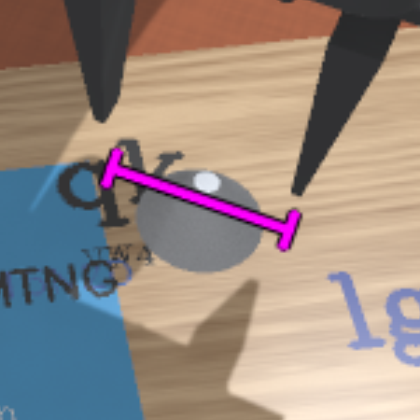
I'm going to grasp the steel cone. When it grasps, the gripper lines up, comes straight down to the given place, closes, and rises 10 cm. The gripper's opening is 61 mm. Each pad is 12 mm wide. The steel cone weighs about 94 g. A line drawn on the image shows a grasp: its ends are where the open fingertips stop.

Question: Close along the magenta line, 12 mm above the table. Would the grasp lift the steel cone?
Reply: No.
